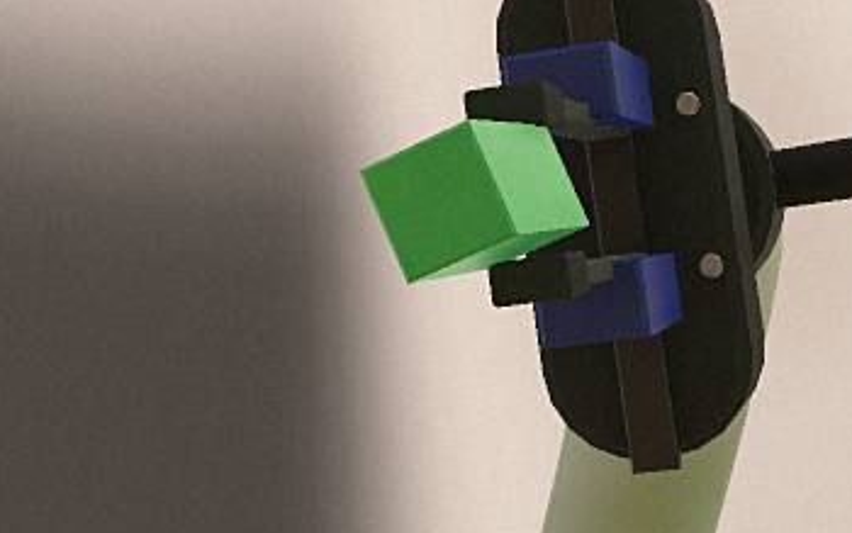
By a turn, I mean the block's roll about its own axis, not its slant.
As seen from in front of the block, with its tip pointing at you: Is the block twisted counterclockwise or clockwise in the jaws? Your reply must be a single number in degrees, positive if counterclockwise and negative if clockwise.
16
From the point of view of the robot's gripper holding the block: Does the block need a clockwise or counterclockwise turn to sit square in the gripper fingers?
Counterclockwise
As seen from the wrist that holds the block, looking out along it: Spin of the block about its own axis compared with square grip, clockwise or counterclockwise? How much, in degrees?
Clockwise, 16 deg
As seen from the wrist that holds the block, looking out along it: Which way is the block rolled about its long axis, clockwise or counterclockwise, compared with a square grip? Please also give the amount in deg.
Clockwise, 16 deg
